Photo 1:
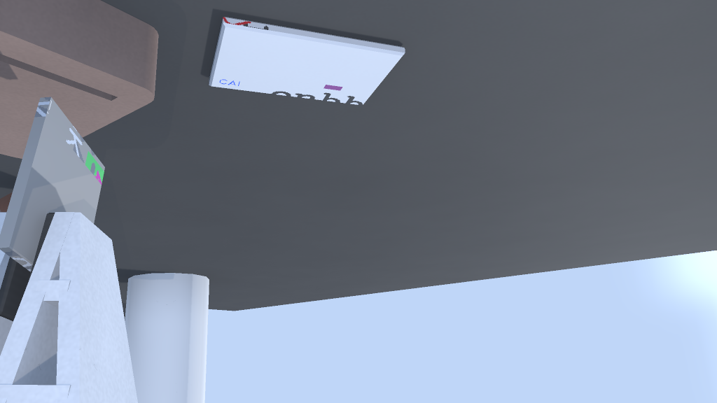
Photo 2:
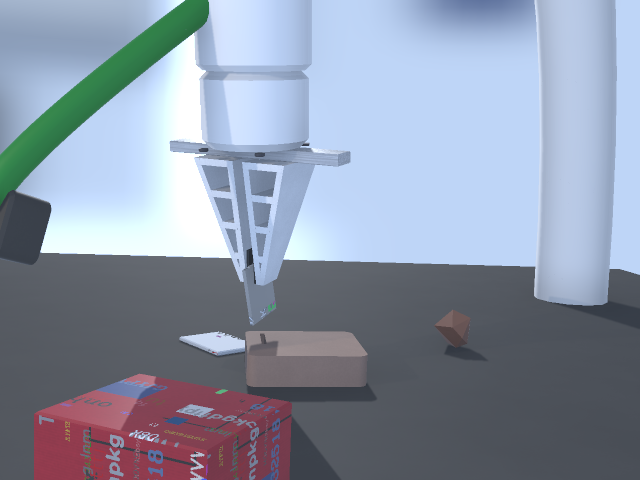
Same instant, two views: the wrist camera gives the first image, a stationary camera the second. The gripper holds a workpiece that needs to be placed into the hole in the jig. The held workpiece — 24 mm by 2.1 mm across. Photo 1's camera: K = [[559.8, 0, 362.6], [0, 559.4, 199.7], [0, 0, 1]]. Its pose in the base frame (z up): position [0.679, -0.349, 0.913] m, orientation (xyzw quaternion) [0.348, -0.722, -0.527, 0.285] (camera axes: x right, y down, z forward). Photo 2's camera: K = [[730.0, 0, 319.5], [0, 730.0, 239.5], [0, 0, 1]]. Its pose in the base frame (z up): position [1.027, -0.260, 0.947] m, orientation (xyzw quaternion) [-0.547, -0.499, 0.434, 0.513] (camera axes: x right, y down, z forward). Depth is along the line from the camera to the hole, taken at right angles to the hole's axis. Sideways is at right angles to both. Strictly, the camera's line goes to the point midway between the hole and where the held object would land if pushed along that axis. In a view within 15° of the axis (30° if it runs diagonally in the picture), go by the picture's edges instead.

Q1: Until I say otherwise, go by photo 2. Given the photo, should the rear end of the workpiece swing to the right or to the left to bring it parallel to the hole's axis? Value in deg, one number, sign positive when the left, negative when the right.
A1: -9

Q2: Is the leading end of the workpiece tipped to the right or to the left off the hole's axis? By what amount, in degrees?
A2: 9° right

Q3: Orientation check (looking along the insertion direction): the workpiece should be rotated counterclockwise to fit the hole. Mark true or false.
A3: True

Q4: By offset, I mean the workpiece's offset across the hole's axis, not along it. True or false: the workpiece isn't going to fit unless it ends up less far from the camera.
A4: True

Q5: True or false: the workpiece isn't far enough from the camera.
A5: False

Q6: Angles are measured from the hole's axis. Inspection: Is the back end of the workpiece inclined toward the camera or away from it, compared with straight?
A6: The back end is inclined 11° toward the camera.
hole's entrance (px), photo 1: (59, 78)
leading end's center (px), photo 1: (75, 134)
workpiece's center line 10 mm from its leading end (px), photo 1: (66, 174)
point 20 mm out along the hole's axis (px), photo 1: (48, 169)
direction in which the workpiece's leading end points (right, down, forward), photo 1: [-0.07, -0.86, 0.51]
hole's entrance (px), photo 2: (263, 338)
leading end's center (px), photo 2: (263, 316)
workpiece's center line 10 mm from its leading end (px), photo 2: (261, 300)
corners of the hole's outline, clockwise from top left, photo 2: (259, 333), (264, 333), (266, 343), (261, 343)
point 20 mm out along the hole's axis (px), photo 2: (264, 302)
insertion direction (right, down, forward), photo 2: [-0.04, 0.99, 0.10]
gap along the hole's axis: 11 mm
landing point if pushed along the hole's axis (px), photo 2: (263, 336)
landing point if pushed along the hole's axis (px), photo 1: (80, 87)
